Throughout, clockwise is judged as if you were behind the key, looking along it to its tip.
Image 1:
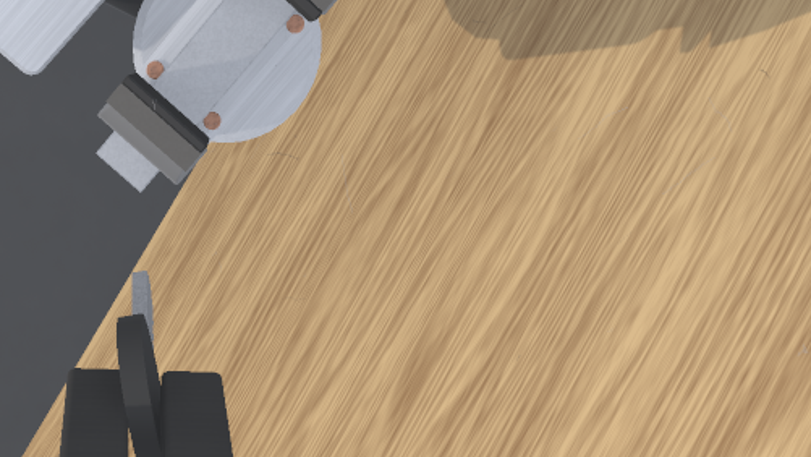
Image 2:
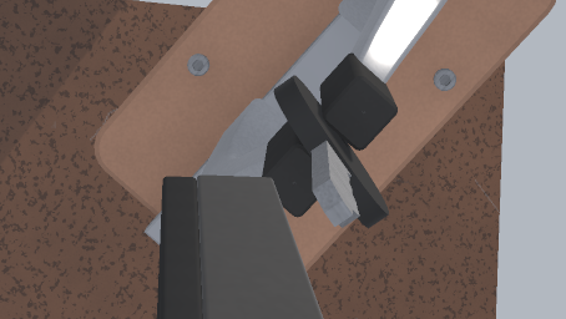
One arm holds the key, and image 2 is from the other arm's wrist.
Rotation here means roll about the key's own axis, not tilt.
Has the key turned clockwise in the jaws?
no

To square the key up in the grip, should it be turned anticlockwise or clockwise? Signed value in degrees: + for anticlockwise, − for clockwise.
-13
